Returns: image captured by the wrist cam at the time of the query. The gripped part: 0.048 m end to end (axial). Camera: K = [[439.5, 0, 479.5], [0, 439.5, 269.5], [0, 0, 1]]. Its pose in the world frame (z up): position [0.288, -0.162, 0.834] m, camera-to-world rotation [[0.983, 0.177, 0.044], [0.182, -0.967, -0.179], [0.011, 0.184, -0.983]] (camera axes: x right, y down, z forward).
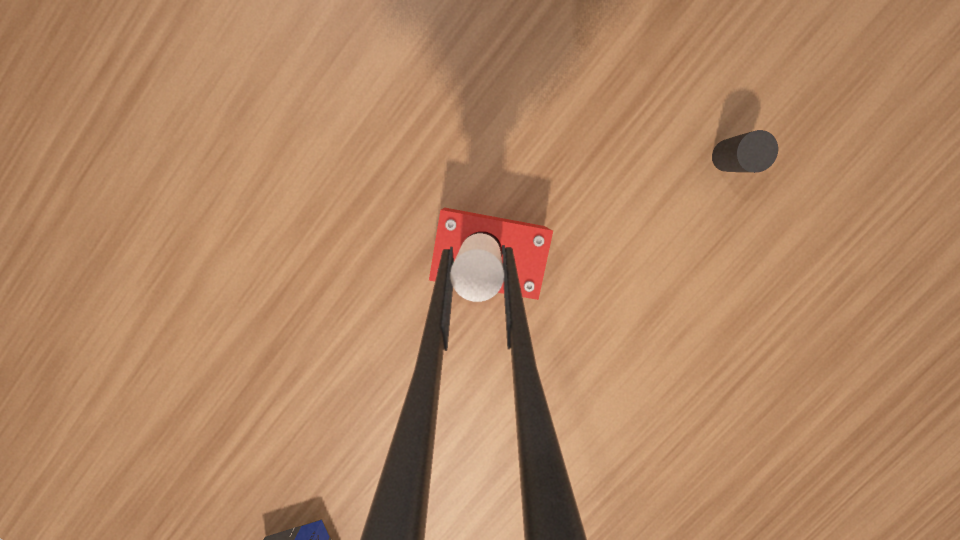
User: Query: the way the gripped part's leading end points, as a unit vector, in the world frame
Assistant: [0.03, 0.01, -1.00]
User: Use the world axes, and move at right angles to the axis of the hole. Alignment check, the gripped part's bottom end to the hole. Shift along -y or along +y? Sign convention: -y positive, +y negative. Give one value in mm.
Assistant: -0.6
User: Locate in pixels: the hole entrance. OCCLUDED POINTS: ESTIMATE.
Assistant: [482, 251]
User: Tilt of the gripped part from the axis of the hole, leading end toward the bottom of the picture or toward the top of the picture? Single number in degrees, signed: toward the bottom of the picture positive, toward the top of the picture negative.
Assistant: 0
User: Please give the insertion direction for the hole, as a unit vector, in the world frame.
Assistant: [0.00, 0.00, -1.00]
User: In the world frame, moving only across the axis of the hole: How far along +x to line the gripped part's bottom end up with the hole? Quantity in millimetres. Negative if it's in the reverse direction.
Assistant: 0.7
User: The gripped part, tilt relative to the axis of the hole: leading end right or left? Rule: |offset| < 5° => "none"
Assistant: none
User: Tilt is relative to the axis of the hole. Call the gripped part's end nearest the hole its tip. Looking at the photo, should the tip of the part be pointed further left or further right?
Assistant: It should be pointed further left.
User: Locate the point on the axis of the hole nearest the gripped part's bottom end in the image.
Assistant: [482, 252]
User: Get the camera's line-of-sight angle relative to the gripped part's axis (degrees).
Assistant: 9°
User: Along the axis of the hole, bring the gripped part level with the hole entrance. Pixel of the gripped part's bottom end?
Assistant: [480, 252]
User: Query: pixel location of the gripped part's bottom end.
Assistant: [480, 253]
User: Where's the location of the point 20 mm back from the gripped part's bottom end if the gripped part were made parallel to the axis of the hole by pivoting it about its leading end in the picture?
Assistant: [480, 261]
